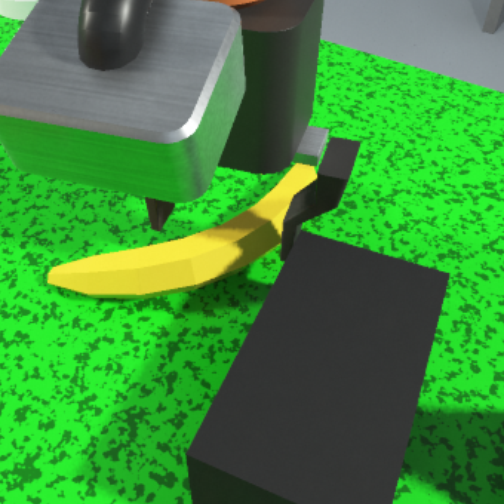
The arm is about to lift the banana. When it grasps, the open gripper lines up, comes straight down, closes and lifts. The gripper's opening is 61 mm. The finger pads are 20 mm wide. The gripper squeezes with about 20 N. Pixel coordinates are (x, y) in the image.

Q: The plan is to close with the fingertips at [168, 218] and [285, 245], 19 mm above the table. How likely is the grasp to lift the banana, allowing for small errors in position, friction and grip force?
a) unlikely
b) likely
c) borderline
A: c
